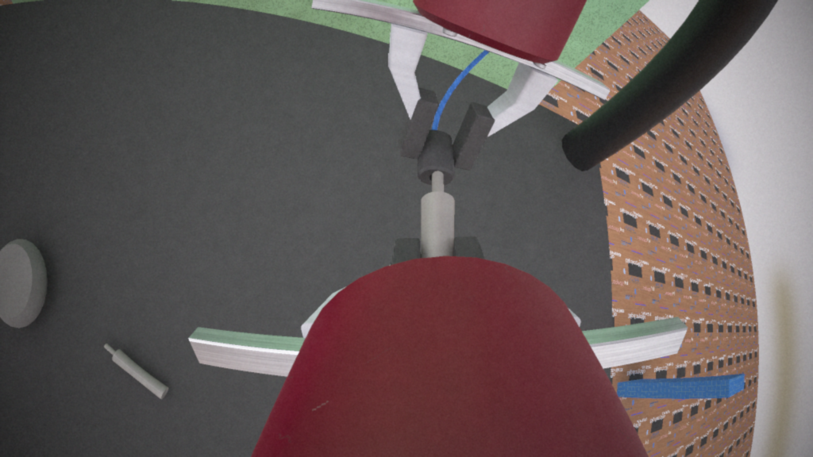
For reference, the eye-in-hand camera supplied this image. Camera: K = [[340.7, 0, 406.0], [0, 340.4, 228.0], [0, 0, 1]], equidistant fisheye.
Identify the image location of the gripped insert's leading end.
(437, 174)

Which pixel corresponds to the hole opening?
(435, 177)

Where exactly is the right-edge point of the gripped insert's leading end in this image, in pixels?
(442, 174)

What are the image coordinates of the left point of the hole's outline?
(428, 178)

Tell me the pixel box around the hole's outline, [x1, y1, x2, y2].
[428, 174, 441, 181]

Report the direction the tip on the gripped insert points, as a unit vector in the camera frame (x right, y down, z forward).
[0.05, -0.86, 0.52]

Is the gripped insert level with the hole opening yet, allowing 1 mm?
Yes

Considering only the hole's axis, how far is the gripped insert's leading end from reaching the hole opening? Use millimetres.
0 mm

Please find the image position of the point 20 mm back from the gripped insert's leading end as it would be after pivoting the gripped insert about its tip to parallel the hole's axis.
(439, 215)

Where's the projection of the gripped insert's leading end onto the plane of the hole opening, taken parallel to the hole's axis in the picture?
(437, 173)

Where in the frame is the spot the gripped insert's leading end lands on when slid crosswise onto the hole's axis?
(435, 178)

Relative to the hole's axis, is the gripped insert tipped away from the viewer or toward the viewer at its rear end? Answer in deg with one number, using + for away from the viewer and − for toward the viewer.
-3.1

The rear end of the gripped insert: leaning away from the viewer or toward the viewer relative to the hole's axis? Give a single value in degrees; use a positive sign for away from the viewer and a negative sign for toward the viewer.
-3.1

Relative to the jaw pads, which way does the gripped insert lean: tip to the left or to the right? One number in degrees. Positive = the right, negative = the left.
+2.1

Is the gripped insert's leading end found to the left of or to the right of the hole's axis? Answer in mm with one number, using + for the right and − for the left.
+1

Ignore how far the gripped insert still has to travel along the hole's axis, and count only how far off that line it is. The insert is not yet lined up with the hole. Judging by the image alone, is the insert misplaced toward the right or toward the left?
Toward the right

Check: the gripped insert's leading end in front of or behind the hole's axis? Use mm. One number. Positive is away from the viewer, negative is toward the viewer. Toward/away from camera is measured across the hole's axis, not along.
-3

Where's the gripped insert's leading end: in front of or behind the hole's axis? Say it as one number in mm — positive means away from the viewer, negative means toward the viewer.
-3
